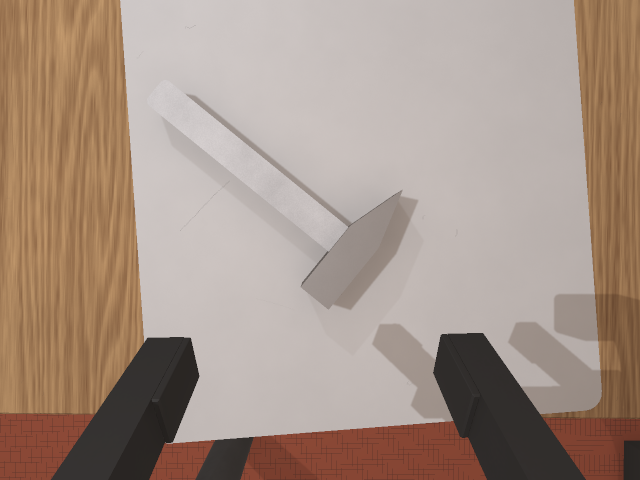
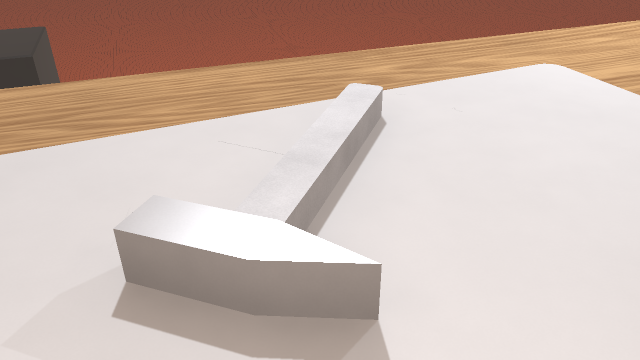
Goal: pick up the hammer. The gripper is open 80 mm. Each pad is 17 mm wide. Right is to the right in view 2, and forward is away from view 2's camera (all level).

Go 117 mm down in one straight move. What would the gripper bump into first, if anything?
Nothing
